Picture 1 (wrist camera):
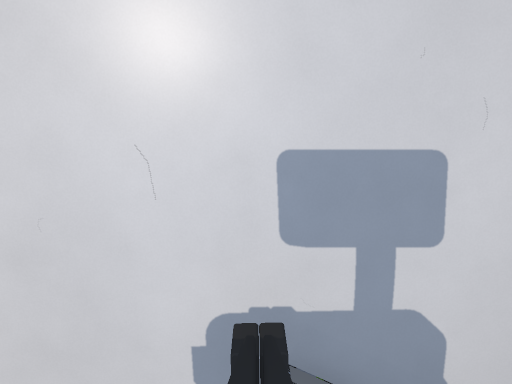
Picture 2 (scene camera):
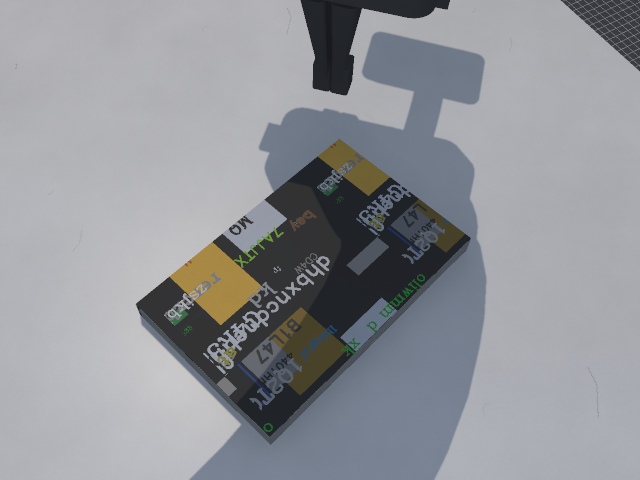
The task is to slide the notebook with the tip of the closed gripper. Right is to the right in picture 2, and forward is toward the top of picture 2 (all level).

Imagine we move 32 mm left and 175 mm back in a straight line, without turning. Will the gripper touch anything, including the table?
No.
